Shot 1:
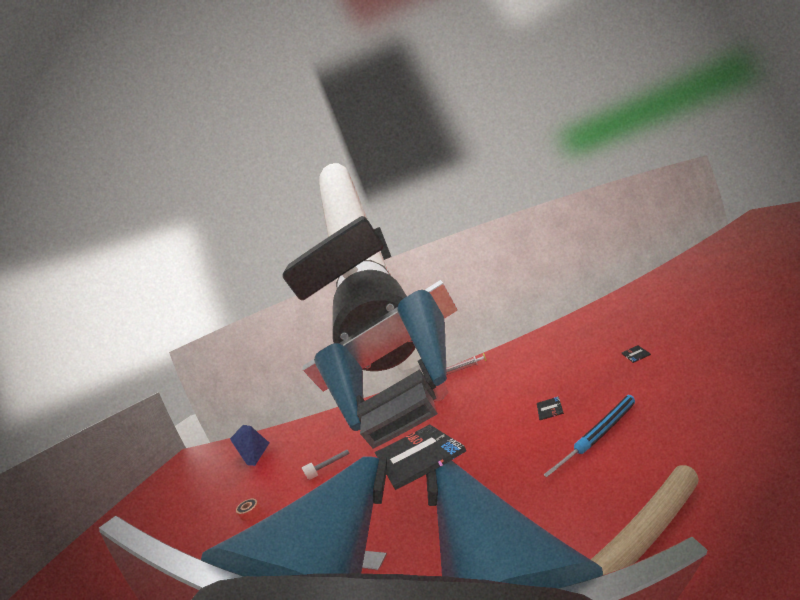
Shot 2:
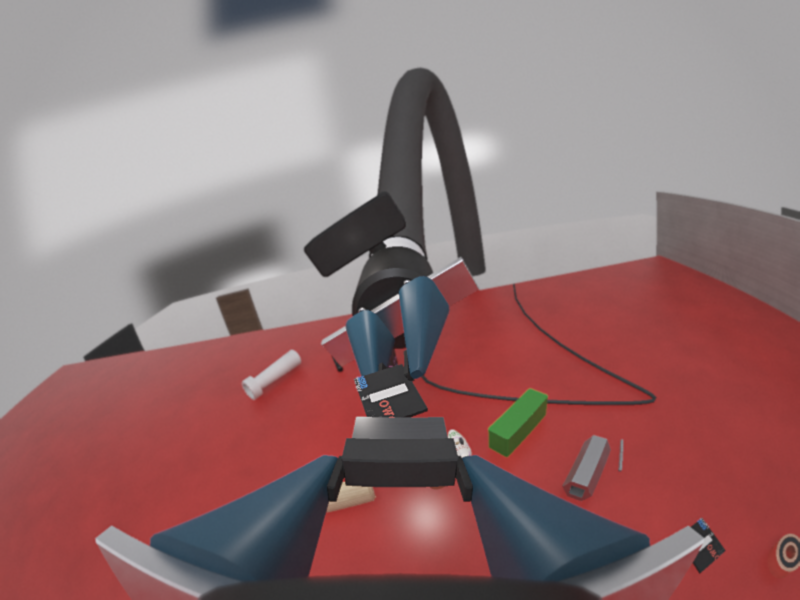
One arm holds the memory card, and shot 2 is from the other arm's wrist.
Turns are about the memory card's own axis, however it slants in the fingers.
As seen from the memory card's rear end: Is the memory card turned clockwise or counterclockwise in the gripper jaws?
counterclockwise
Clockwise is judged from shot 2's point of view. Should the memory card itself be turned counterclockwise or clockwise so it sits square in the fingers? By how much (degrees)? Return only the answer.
counterclockwise, 26°
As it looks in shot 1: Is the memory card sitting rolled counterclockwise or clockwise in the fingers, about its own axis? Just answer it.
counterclockwise
